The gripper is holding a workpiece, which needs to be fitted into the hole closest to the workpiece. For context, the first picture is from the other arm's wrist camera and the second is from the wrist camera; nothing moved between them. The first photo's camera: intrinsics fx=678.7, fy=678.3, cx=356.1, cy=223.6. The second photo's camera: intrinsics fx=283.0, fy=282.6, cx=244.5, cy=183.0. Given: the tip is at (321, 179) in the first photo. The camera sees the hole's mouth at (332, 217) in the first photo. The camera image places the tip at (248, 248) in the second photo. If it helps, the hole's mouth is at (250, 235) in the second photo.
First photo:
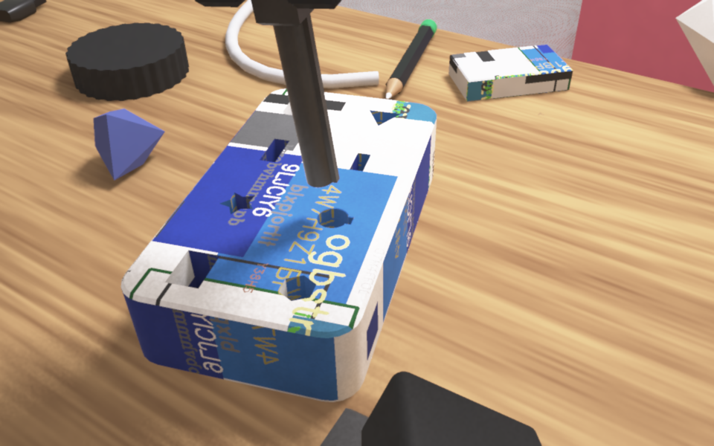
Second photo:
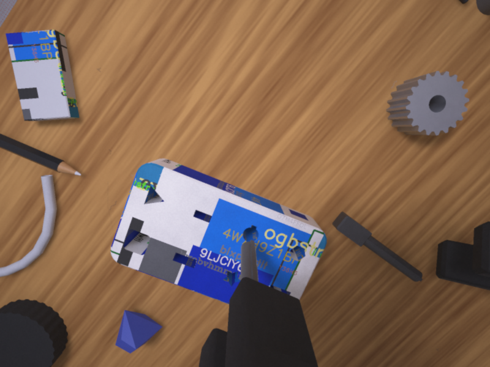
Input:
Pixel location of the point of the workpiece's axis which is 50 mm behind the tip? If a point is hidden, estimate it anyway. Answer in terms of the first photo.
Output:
(287, 14)
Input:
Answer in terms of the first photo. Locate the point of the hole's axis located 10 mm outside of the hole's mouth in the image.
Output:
(331, 190)
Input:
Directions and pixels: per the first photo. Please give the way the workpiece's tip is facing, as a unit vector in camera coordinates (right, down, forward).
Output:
[0.13, 0.76, 0.63]
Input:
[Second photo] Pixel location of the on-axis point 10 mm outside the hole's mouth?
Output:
(251, 241)
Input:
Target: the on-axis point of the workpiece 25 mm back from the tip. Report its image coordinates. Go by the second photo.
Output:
(249, 274)
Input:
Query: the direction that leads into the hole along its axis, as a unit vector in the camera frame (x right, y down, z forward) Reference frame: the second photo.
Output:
[0.00, -0.19, 0.98]
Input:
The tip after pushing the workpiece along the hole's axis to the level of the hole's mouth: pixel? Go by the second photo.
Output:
(248, 239)
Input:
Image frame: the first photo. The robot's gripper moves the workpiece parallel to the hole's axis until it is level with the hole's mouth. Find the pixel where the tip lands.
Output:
(323, 215)
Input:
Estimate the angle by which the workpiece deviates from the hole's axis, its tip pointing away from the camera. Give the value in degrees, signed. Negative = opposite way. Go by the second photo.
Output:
-6
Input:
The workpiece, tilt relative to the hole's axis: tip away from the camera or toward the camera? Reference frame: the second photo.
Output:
Toward
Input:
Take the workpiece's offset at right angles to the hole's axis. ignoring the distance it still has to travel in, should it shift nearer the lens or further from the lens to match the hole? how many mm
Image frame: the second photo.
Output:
nearer the lens, 2.6 mm
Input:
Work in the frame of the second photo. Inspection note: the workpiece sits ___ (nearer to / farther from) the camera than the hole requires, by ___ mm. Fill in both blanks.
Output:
Farther from, 2.6 mm
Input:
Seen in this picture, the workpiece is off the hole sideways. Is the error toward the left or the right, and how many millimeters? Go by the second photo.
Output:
Toward the left, 1.7 mm
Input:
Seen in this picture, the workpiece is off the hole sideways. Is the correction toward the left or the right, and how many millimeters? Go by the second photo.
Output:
Toward the right, 1.7 mm
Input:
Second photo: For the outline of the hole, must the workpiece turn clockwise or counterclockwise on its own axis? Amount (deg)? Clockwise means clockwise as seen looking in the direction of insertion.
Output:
Counterclockwise, 4°
